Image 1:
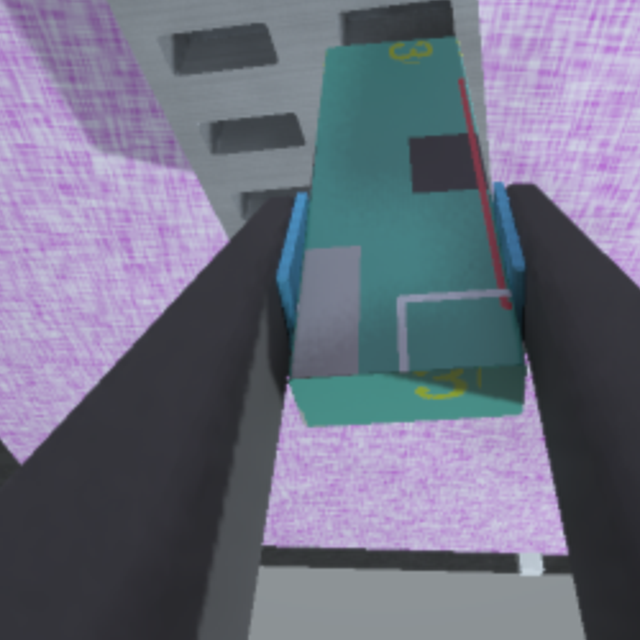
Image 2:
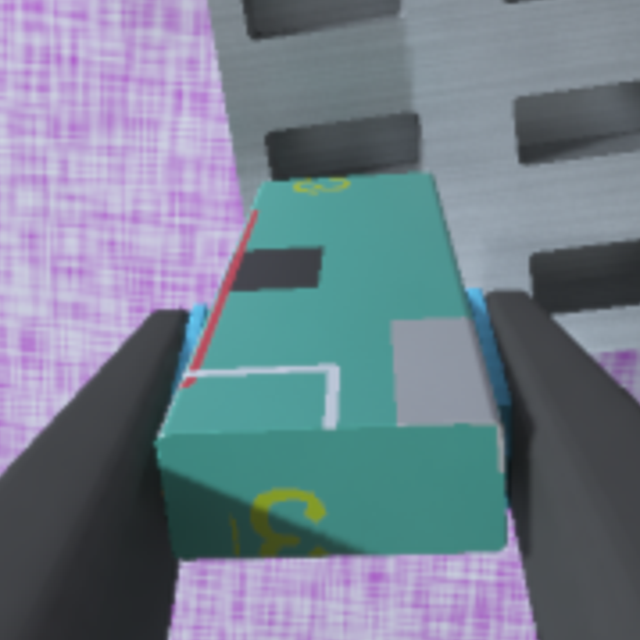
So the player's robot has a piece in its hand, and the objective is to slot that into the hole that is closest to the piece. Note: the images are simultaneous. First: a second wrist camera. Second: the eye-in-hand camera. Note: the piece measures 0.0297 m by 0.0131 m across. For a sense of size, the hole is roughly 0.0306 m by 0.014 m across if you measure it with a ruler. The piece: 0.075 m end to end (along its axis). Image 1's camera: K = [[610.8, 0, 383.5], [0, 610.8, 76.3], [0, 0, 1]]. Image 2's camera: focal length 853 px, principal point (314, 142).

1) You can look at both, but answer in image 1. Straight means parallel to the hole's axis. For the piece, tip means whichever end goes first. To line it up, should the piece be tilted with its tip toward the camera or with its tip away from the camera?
Tilt it 2° with its tip toward the camera.
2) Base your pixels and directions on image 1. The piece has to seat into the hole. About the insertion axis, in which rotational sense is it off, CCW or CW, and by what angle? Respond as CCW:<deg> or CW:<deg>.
CW:4
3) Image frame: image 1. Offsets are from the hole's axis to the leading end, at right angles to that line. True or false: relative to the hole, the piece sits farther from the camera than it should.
False
